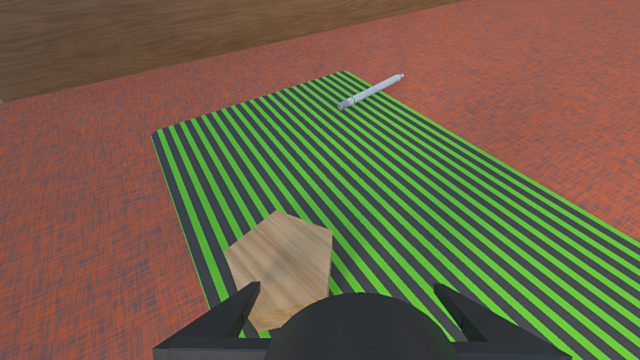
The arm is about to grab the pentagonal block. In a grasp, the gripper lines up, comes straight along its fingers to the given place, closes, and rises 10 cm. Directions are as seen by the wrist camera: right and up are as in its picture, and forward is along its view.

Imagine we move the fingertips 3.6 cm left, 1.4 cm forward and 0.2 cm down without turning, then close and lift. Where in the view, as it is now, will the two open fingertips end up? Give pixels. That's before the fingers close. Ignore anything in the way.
[204, 279] and [360, 281]

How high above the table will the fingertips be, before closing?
2.5 cm

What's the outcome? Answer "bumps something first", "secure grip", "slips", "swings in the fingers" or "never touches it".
secure grip
